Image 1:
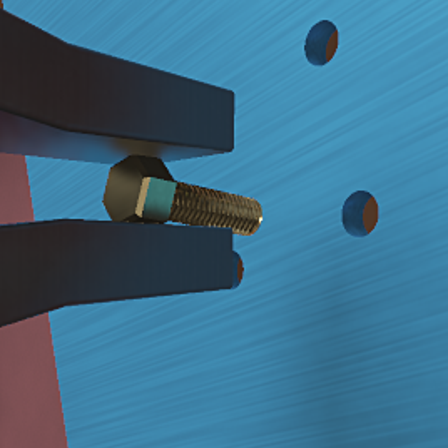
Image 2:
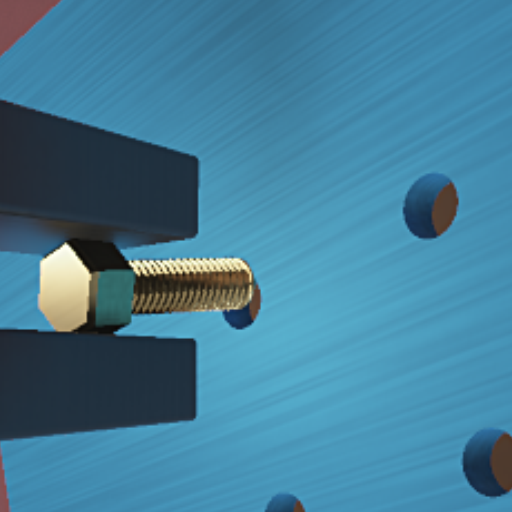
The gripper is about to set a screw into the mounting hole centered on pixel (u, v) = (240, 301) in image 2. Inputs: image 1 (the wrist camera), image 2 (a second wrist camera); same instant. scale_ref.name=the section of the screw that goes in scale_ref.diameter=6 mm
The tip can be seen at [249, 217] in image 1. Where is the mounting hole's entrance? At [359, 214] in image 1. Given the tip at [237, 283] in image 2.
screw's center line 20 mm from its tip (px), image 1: [146, 195]
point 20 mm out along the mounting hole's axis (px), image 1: [265, 206]
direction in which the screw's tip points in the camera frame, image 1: [0.77, 0.10, 0.63]
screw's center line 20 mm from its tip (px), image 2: [97, 289]
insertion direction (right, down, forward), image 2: [0.78, 0.00, 0.62]
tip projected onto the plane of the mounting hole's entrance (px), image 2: [309, 290]
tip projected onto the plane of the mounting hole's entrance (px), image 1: [303, 221]
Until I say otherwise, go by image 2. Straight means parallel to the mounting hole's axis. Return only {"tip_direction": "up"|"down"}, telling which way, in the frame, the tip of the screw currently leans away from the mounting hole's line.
{"tip_direction": "up"}
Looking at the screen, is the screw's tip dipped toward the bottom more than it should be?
No
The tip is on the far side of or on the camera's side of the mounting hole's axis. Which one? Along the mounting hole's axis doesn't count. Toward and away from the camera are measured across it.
camera's side
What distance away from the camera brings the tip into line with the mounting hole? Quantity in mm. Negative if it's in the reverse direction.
11.3
